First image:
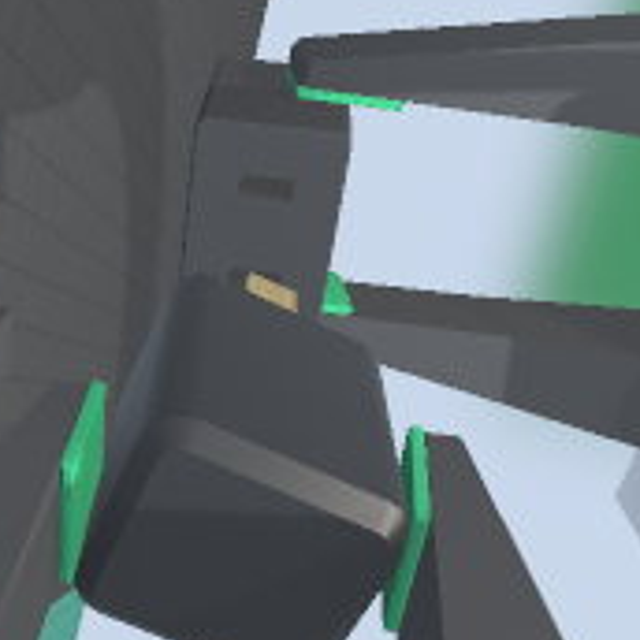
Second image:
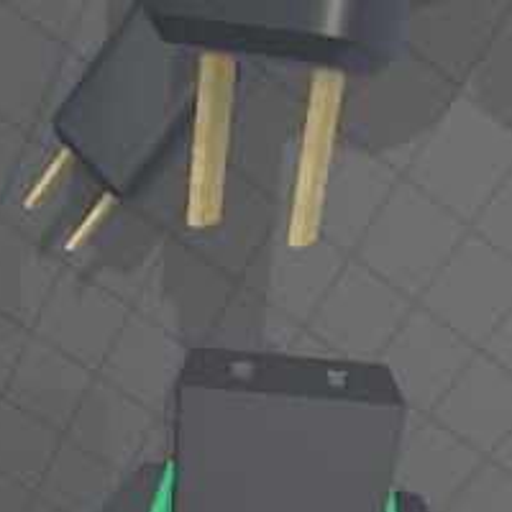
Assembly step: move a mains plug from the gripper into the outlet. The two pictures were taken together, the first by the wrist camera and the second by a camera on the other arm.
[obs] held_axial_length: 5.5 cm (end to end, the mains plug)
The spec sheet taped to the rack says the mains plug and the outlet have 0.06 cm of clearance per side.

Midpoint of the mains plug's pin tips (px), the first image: (247, 330)
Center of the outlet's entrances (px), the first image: (259, 235)
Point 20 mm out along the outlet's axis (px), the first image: (250, 294)
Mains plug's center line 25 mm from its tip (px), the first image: (244, 418)
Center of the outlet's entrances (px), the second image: (290, 374)
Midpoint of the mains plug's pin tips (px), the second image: (251, 235)
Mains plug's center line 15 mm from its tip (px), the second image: (271, 84)
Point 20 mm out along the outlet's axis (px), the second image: (311, 201)
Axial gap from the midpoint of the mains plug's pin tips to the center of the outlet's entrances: 15.9 mm
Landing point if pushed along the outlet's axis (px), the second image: (240, 370)
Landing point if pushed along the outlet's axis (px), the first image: (254, 282)
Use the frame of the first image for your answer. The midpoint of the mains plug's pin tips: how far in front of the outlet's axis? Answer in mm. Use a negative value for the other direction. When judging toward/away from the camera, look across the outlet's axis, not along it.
-6.6
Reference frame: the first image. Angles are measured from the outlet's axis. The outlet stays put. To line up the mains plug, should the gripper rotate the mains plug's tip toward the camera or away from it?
Rotate the tip 3° toward the camera.
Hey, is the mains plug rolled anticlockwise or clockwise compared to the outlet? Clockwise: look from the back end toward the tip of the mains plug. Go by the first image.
Clockwise
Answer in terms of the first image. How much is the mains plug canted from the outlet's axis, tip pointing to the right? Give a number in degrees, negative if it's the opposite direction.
-2
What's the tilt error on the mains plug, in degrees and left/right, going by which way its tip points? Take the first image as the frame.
2° left
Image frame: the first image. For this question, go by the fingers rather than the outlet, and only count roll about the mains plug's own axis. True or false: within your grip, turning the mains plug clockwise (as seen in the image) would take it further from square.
True
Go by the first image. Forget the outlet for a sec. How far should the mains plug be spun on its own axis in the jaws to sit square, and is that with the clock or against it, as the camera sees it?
19 degrees against the clock
